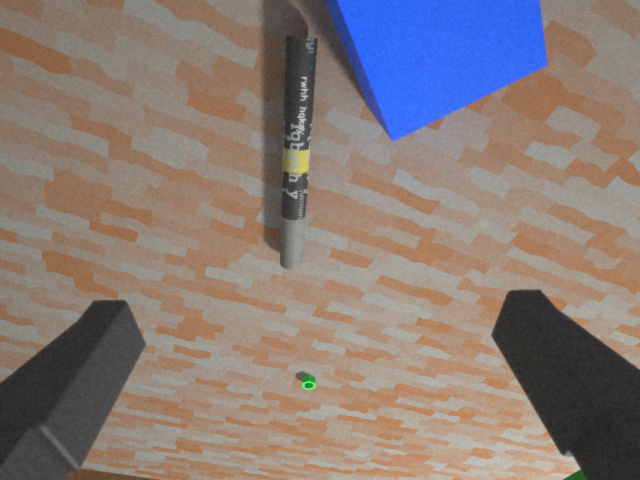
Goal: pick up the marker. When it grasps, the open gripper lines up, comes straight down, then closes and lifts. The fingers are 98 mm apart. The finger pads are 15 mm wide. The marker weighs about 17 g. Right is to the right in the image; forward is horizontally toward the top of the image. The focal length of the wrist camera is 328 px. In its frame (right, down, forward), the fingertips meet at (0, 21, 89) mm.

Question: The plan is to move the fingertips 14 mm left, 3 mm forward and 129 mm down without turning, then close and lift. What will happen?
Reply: It's held firmly, and lifts cleanly.

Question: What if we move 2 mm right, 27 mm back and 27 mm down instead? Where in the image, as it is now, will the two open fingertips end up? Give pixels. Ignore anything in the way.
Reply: (196, 320) and (450, 313)

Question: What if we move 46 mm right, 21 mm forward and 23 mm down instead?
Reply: (308, 214) and (634, 207)

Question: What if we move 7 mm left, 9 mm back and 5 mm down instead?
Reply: (131, 331) and (457, 323)

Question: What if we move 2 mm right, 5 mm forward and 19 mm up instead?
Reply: (99, 373) and (553, 361)
